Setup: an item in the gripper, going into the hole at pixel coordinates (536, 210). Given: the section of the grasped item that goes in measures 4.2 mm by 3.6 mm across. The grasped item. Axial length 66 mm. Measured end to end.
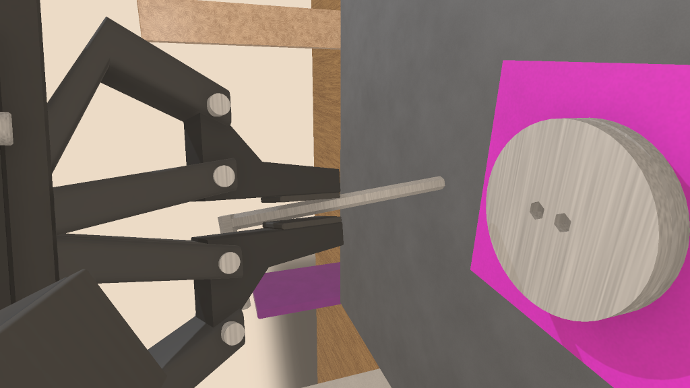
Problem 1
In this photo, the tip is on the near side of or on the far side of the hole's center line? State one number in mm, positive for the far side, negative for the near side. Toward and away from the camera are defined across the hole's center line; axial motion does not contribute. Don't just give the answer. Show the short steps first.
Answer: Tip at x=441, y=182, hole at x=536, y=210
Gap along the axis ≈ 10.9 mm
Pushed straight in, it lands at x=471, y=180
Its miss has a component of 60.4 px to the far side
Scale that way ≈ 2.41 px/mm
Offset = 60.4 / 2.41 = 25.1 mm
Answer: 25.1
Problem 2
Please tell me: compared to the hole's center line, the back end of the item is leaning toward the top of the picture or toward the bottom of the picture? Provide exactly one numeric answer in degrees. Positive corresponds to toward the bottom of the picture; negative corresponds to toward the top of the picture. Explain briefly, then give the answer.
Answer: Tip at x=441, y=182
50 mm back along its center line: x=282, y=212
If it were straight, that would be at x=280, y=195
The difference has a component of 16.9 px toward the bottom of the picture
At about 3.71 px/mm, that's 16.9 / 3.71 = 4.6 mm
Its back end leans asin(4.6 / 50) = 5° that way, so its tip points toward the top of the picture
Answer: 5
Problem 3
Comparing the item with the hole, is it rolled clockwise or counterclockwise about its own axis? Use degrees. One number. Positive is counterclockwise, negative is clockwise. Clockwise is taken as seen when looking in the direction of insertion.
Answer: 19
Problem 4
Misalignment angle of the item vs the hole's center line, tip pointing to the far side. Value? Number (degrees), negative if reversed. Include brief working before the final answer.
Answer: If it were straight, the item would be seen about 58° from end-on
It's seen about 58° from end-on
Its back end leans 58 - 58 = 0°
Answer: 0
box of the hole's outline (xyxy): [529, 201, 544, 219]
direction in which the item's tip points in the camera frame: [0.94, -0.17, 0.30]
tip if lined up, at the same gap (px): x=501, y=214
